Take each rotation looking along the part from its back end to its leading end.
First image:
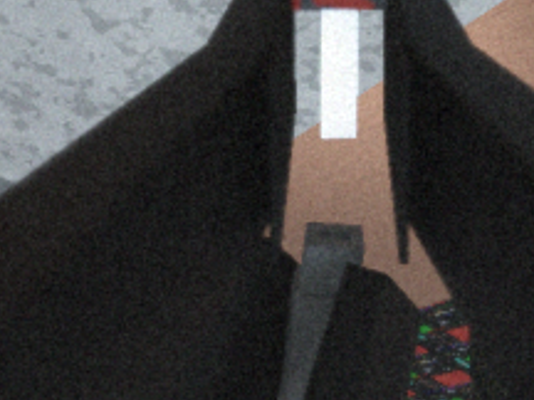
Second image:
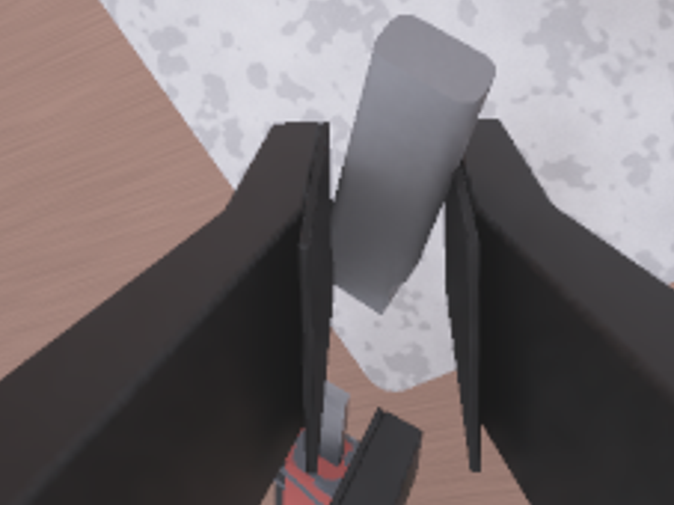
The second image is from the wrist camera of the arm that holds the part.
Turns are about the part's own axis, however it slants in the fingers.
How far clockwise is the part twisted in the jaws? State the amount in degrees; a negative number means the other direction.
31
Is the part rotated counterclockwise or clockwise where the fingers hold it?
Clockwise
